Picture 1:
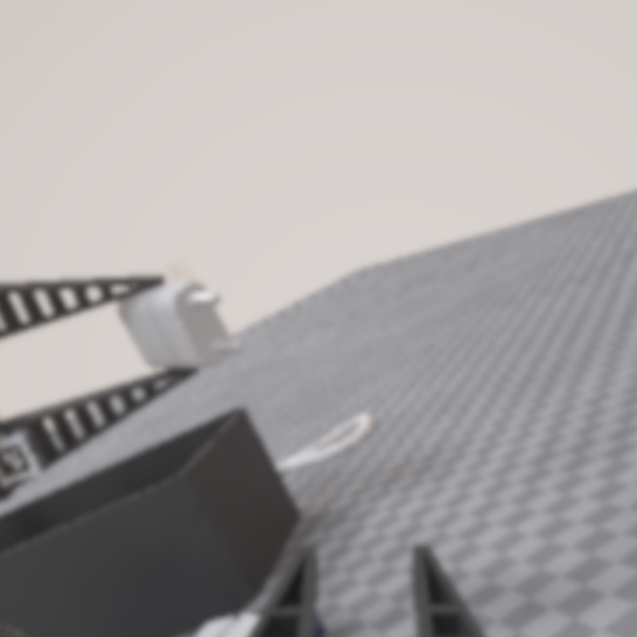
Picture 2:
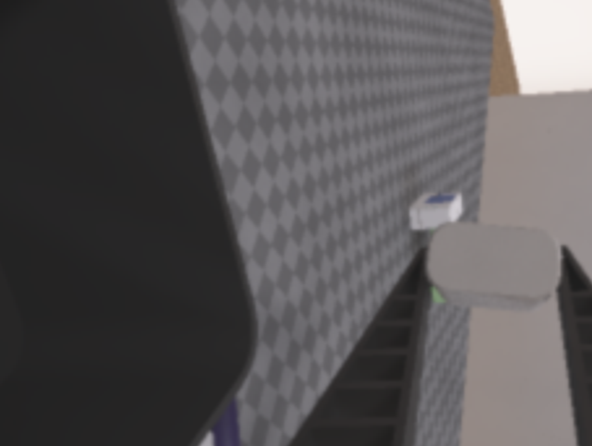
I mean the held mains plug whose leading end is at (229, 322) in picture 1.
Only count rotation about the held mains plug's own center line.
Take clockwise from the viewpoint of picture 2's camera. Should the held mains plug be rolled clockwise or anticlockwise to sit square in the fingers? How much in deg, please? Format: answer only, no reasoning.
6 deg anticlockwise
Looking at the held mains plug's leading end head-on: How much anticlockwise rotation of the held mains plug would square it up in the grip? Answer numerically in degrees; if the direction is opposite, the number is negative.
-6
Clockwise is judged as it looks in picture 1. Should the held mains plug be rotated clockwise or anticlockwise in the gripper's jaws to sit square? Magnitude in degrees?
6 deg clockwise
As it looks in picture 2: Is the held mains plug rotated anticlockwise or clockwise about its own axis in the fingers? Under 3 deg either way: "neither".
Clockwise
